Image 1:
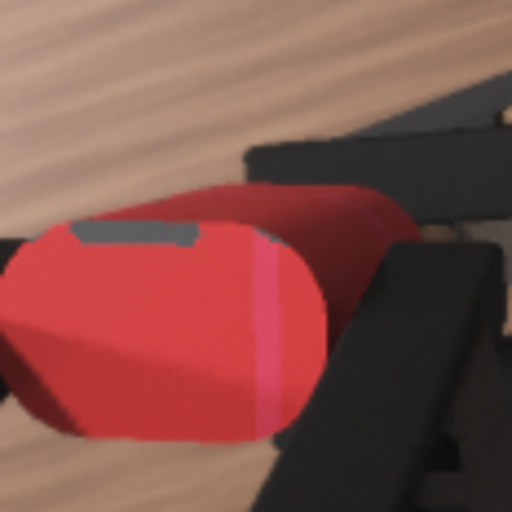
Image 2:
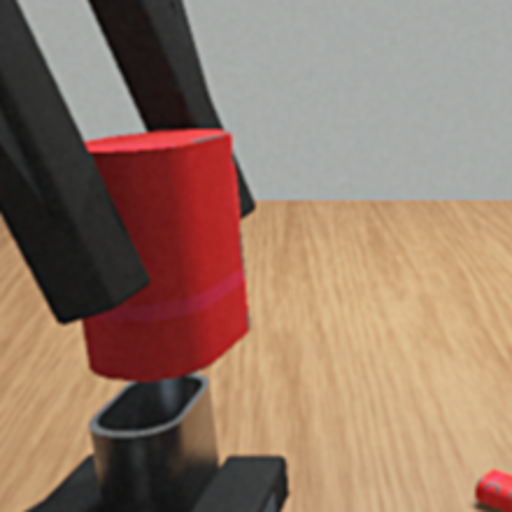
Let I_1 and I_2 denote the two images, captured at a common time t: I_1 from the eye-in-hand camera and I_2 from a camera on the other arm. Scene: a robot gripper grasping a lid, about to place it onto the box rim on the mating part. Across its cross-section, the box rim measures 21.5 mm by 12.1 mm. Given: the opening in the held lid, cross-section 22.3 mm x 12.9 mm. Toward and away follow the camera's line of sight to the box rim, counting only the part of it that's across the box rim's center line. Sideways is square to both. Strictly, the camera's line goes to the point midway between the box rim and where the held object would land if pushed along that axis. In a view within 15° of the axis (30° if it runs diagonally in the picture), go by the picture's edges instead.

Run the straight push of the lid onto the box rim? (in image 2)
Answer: Not yet. Twist the lid 5° counterclockwise, as seen from its rear end. Shift the lid 4 mm left and 4 mm away from the camera. Then push it straight on.
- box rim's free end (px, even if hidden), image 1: (300, 317)
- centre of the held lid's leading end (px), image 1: (290, 274)
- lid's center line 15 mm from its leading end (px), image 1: (218, 305)
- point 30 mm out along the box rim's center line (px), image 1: (162, 392)
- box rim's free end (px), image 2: (152, 401)
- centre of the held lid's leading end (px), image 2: (174, 347)
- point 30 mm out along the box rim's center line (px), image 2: (117, 174)
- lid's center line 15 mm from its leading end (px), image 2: (159, 229)
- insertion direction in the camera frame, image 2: [0.03, 0.93, 0.35]
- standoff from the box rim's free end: 9 mm
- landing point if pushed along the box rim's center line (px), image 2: (183, 409)
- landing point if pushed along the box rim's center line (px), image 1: (322, 259)
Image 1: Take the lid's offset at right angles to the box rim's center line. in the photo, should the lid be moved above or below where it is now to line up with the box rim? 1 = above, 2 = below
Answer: 2
